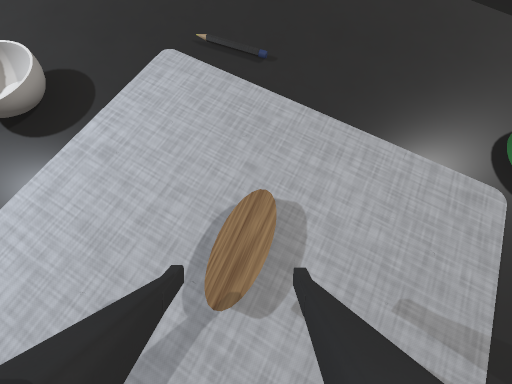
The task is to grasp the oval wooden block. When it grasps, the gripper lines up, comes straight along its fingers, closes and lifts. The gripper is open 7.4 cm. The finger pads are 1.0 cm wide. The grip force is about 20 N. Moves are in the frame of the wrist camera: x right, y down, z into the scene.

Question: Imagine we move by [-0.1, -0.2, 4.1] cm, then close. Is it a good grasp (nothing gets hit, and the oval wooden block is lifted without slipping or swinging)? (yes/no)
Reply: no

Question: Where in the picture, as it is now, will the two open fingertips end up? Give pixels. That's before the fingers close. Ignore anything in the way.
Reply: [200, 251] and [283, 253]

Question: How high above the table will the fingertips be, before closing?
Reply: 2.5 cm
